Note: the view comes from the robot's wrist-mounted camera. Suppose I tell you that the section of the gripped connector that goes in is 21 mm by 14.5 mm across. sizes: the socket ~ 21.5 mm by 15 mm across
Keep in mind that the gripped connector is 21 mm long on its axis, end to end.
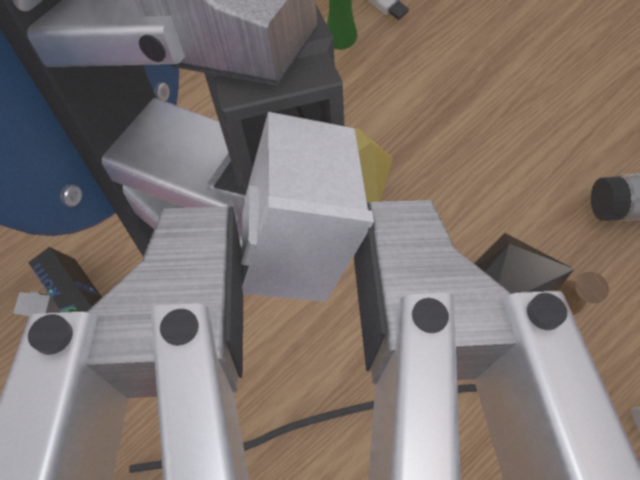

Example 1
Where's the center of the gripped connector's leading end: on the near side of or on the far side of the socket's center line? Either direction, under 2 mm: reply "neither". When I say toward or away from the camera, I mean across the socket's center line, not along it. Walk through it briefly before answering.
Leading end at (295, 164), socket at (293, 157)
Gap along the axis ≈ 2.1 mm
Pushed straight in, it lands at (293, 157)
Its miss has a component of 0.0 px to the near side
Scale that way ≈ 4.08 px/mm
Offset = 0.0 / 4.08 = 0.0 mm
Answer: neither
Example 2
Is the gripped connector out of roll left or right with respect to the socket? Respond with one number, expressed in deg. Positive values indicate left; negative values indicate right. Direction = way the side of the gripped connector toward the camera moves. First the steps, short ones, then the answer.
Across its leading end, its midline runs from (255, 158) to (334, 171)
Matched to the socket, that would run from (255, 169) to (336, 160)
So it's rolled about 21° right
Answer: -21
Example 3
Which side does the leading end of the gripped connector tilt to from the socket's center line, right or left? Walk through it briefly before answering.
Leading end at (295, 164)
20 mm back along its center line: (301, 257)
If it were straight, that would be at (325, 252)
The difference has a component of 24.6 px left
At about 6.49 px/mm, that's 24.6 / 6.49 = 3.8 mm
Its rear end leans asin(3.8 / 20) = 11° that way, so its leading end points right
Answer: right
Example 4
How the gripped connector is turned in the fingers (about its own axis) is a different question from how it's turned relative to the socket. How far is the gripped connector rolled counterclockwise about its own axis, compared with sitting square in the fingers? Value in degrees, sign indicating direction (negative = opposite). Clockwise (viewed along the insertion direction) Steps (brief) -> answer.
Across its leading end, its midline runs from (255, 158) to (334, 171)
Square in the fingers, that would run from (254, 165) to (336, 163)
So it's rolled about 15° clockwise
Answer: -15
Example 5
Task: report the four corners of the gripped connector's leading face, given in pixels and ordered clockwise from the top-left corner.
(268, 110), (354, 127), (318, 208), (244, 197)
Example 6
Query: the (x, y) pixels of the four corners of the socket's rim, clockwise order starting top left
(240, 119), (329, 98), (336, 187), (262, 206)
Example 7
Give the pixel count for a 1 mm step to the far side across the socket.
4.1
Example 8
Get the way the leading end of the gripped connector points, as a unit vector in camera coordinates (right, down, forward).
[-0.07, -0.80, 0.60]
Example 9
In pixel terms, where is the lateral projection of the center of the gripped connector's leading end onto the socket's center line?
(295, 164)
